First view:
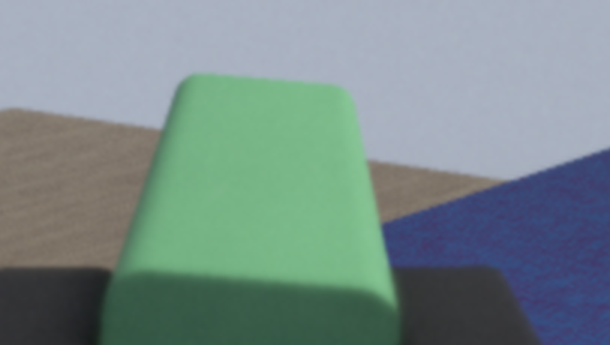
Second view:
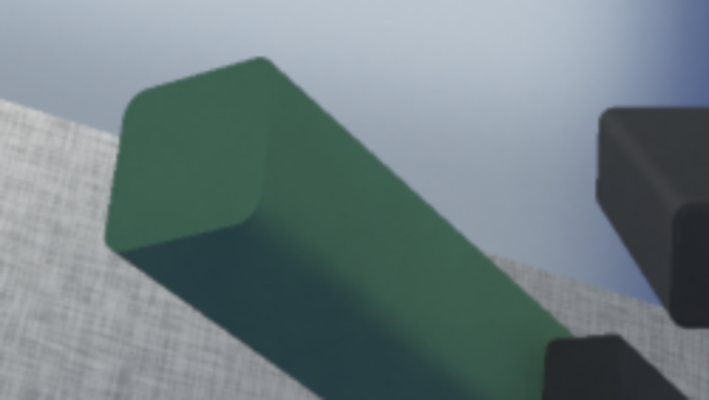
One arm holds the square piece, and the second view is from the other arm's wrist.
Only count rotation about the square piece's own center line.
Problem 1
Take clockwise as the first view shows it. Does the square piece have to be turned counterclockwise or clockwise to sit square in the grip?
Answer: Counterclockwise
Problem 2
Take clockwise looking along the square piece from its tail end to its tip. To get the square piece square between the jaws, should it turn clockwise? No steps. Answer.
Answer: No
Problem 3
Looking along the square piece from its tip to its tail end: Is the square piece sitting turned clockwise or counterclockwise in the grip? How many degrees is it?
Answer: Counterclockwise, 5°
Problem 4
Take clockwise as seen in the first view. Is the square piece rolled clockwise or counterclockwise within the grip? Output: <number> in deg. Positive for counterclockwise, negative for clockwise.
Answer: -5
